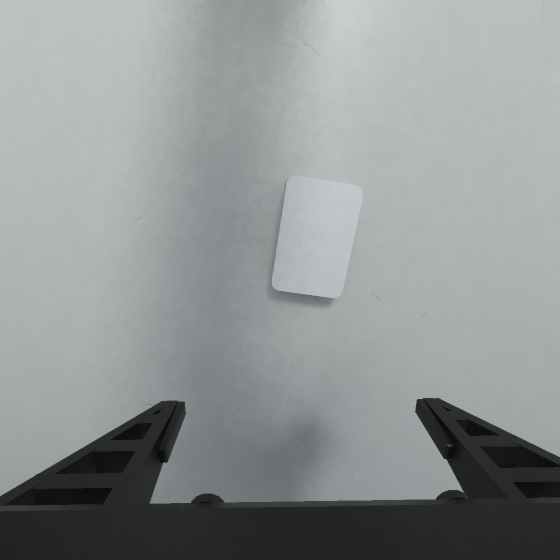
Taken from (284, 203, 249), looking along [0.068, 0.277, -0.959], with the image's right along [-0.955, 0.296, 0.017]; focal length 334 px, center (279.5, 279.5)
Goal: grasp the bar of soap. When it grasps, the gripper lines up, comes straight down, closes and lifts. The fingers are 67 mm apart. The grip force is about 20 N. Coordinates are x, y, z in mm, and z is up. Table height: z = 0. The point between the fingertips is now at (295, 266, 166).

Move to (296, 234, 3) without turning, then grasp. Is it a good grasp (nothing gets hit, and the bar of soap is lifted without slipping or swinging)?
No.
